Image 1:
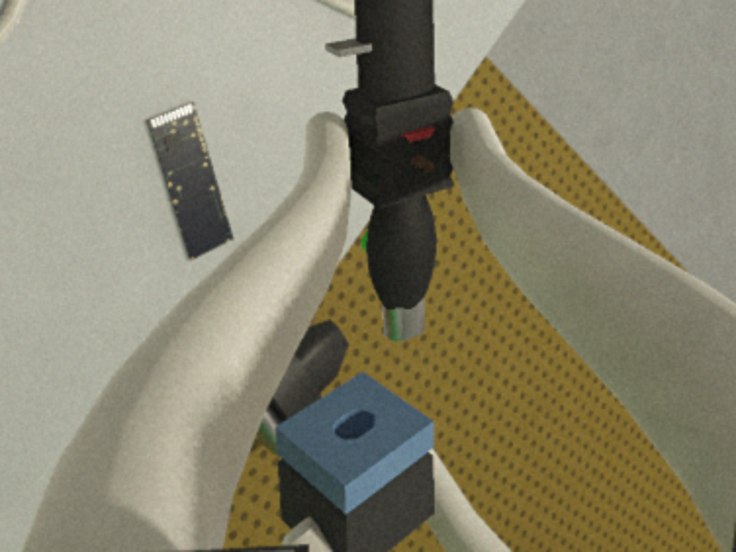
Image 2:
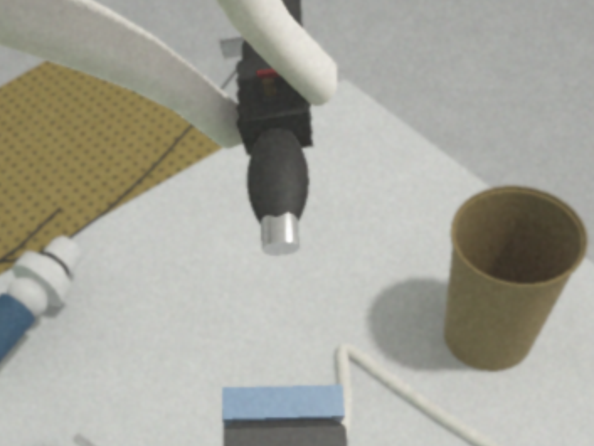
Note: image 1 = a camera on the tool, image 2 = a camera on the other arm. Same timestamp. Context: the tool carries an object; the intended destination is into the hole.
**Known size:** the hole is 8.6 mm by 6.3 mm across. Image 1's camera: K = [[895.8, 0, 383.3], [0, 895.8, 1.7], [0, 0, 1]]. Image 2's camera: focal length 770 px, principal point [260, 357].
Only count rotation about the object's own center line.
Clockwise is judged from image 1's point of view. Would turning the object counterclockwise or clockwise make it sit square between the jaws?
clockwise
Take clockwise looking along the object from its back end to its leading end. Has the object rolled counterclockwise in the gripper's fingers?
yes
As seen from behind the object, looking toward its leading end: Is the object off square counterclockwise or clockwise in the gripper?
counterclockwise
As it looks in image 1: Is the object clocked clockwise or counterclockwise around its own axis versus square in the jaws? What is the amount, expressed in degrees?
counterclockwise, 27°
